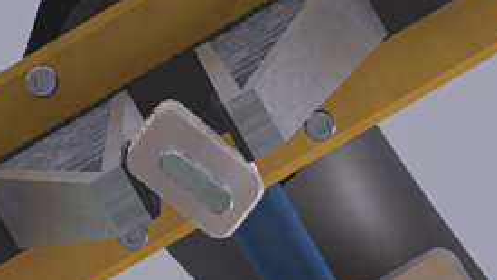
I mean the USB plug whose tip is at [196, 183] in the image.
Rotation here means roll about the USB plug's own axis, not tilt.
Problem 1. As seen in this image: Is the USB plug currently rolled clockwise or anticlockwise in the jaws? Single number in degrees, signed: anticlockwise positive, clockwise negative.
21
